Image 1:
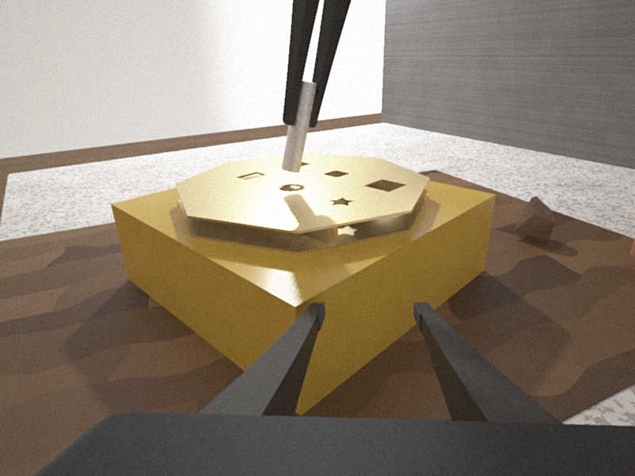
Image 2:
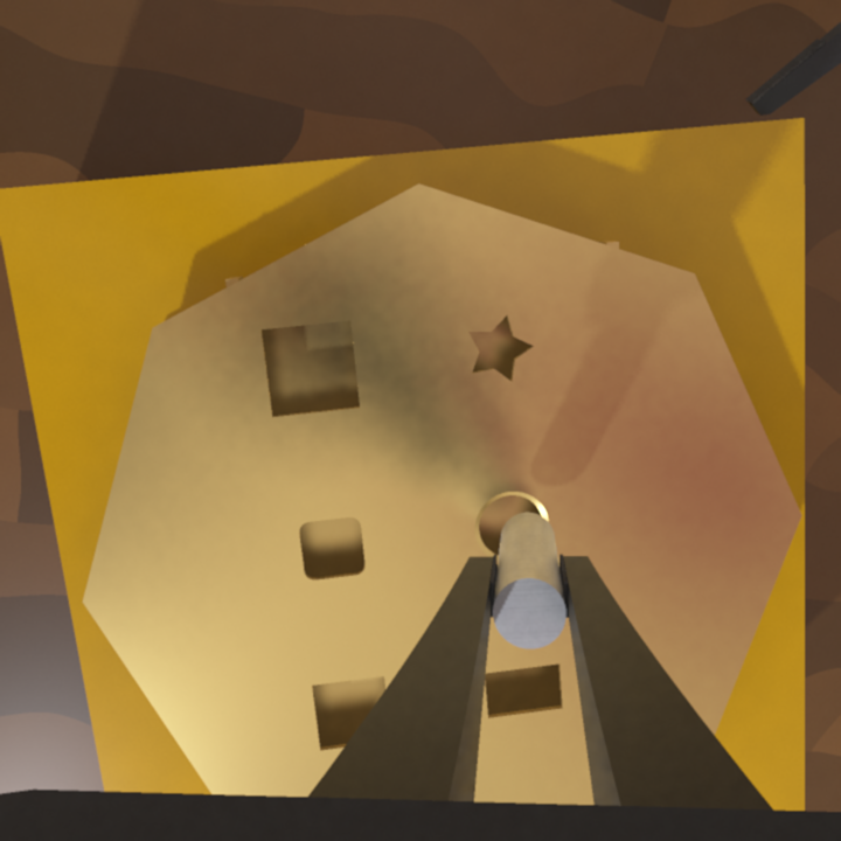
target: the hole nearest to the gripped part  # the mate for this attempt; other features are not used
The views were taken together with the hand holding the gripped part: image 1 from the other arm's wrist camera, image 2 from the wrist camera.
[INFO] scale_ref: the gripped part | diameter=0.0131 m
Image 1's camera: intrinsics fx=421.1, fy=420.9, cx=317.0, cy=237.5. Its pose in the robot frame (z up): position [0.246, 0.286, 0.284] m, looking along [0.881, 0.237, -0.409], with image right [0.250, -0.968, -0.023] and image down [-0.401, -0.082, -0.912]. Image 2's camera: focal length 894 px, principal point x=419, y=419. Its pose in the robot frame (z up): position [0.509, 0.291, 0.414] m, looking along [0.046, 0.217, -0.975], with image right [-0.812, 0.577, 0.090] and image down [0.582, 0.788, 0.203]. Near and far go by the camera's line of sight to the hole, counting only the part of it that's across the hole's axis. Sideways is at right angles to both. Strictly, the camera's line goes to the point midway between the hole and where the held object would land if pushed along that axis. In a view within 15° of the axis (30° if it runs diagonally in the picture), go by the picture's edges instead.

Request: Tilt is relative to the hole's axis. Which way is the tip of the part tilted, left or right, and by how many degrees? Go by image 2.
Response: Right, 6.9 degrees
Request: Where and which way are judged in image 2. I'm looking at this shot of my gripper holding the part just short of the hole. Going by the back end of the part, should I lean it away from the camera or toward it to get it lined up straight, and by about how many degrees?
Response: Away from the camera, 11.2°
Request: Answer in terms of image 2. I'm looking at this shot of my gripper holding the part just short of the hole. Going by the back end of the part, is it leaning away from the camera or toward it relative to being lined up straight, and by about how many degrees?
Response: Toward the camera, 11.2°
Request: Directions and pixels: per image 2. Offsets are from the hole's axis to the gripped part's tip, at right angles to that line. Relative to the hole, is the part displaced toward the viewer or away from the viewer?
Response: Toward the viewer
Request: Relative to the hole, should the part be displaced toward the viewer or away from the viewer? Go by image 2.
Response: Away from the viewer
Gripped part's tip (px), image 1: x=290, y=170
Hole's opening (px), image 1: x=291, y=187
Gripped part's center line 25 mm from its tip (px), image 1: x=297, y=133
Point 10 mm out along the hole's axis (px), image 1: x=291, y=173
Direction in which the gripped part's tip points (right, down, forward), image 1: [-0.20, 0.91, 0.35]
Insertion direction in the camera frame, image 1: [0.02, 0.91, 0.41]
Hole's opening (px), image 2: x=511, y=527
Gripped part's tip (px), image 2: x=527, y=538
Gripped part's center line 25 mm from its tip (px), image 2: x=528, y=565
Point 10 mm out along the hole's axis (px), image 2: x=519, y=540
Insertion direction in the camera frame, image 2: [-0.09, -0.20, 0.98]
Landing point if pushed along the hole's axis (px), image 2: x=517, y=521
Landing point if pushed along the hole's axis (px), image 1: x=291, y=188
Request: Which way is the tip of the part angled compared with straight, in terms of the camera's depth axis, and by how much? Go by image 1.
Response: Toward the camera, 2.1°
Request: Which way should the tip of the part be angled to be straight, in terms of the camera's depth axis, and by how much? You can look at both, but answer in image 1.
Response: Away from the camera, 2.1°
